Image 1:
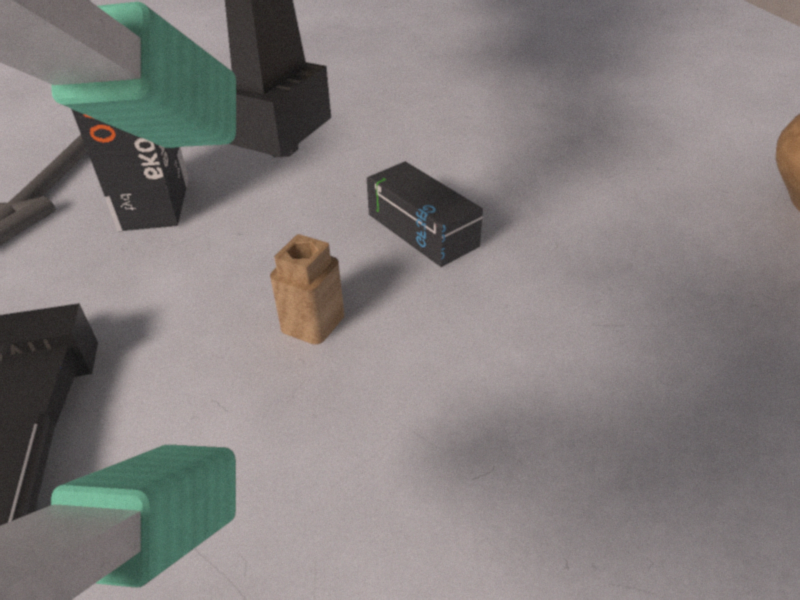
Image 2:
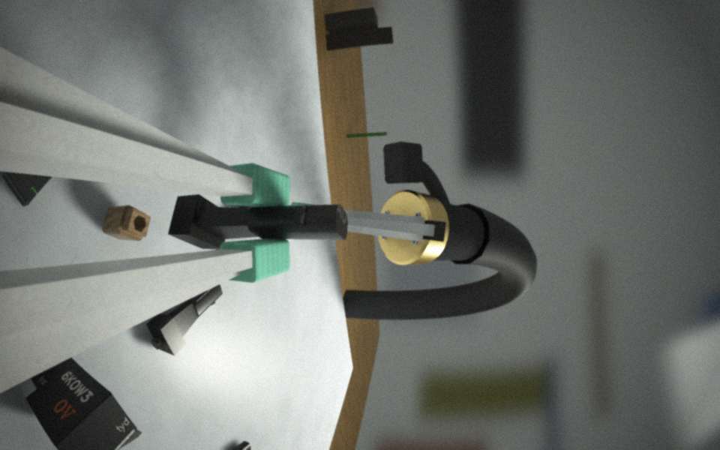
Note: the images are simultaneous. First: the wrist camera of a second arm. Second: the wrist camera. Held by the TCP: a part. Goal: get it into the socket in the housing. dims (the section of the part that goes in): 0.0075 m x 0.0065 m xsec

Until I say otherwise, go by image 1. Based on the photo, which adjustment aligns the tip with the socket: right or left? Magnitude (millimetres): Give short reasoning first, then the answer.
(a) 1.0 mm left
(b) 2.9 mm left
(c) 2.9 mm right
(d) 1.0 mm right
Tip at (282, 150), socket at (301, 250)
Gap along the axis ≈ 29.8 mm
Pushed straight in, it lands at (298, 254)
Its miss has a component of 3.7 px left
Scale that way ≈ 3.88 px/mm
Offset = 3.7 / 3.88 = 1.0 mm
So: d
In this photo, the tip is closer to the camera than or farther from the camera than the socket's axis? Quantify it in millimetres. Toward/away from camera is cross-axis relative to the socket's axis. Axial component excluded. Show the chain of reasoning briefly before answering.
Image 1: tip at (282, 150), socket at (301, 250)
Image 2: tip at (181, 223), socket at (139, 223)
Let g be the gap along the axis, d the offset away from image 1's camera, and s the offset to the right in image 1
s ≈ -1.0 mm
In image 1 it looks 23.0 mm out along the axis: 0.81 g + 0.59 d = 23.0
In image 2 it looks 18.0 mm out along the axis: 0.55 g - 0.79 d - 0.28 s = 18.0
Solving: g = 29.7 mm, d = -1.8 mm
So: 1.8 mm closer
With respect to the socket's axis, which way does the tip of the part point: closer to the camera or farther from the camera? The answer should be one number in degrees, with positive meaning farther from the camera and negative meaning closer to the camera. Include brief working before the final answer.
If it were straight, the part would be seen about 62° from end-on
It's seen about 62° from end-on
Its back end leans 62 - 62 = 0°
So: 0
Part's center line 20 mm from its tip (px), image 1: (269, 63)
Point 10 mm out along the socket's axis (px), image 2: (151, 223)
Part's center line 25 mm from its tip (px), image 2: (227, 223)
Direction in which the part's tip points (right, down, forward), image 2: [-0.98, 0.00, 0.20]
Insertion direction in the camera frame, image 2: [-0.98, 0.00, 0.20]
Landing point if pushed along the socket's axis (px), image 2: (143, 224)
